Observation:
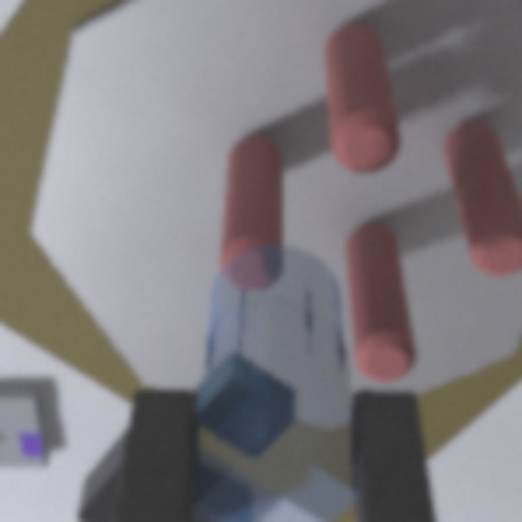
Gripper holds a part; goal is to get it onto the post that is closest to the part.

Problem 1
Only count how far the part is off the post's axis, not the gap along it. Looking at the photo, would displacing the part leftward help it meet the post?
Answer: Yes
